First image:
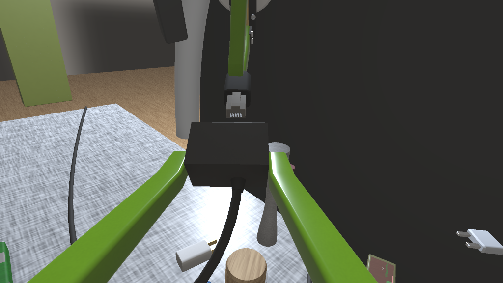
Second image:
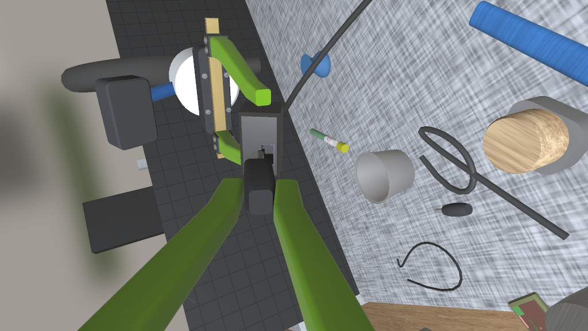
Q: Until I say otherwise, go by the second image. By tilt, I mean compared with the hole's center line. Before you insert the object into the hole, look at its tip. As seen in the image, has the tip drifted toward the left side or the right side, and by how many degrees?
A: The left side, 10 degrees
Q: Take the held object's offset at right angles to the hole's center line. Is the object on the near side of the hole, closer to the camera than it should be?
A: Yes
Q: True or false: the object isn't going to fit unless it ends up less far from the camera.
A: False
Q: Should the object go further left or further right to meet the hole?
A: right
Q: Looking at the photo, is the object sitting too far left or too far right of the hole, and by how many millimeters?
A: Too far left, 5 mm
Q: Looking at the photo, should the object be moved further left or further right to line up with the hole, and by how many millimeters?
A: Further right, 5 mm
